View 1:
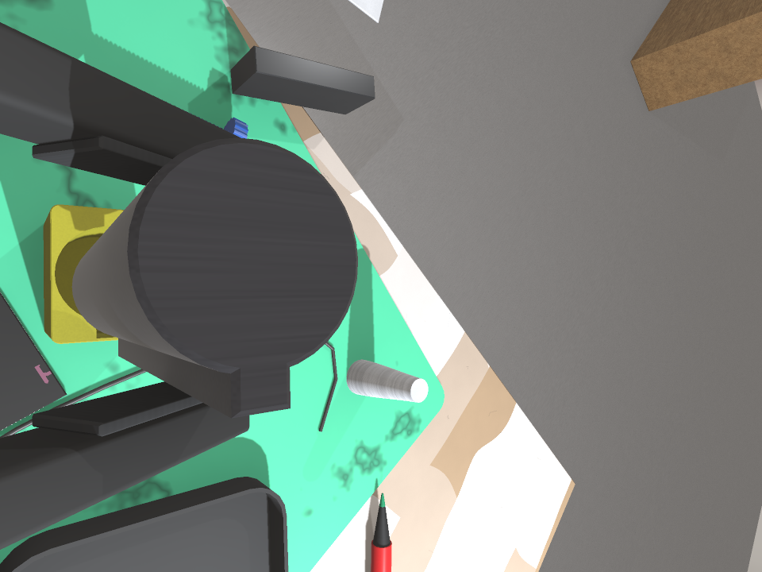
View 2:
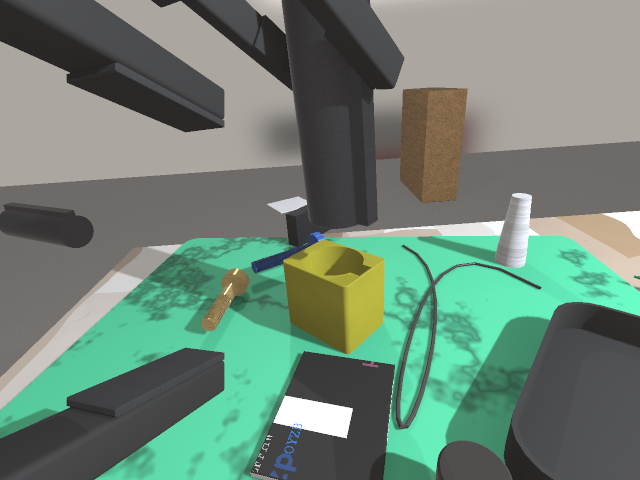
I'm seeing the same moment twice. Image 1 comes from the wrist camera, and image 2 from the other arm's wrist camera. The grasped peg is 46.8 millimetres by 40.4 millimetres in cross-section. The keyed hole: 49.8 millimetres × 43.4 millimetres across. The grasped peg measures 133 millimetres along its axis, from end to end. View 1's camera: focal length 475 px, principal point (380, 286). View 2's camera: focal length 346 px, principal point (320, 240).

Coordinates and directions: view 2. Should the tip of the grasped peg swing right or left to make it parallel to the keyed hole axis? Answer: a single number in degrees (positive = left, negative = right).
+2.3
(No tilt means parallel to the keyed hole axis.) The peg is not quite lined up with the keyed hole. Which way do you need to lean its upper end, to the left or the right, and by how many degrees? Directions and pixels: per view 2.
To the right, 2.3°
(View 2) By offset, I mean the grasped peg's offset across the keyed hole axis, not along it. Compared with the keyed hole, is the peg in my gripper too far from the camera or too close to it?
It's too close to the camera.
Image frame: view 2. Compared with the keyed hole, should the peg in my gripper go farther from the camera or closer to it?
It should go farther from the camera.
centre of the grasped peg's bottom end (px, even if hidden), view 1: (132, 287)
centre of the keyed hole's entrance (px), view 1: (113, 274)
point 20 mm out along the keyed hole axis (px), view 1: (121, 272)
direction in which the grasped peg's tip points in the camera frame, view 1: [-0.59, 0.04, 0.81]
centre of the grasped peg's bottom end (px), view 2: (339, 217)
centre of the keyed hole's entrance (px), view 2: (333, 259)
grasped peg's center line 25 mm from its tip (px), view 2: (336, 180)
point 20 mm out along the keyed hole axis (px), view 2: (331, 234)
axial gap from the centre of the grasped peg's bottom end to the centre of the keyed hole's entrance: 33.1 mm
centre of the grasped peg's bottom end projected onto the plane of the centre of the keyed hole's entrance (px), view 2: (341, 261)
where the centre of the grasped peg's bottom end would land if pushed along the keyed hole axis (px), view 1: (117, 288)
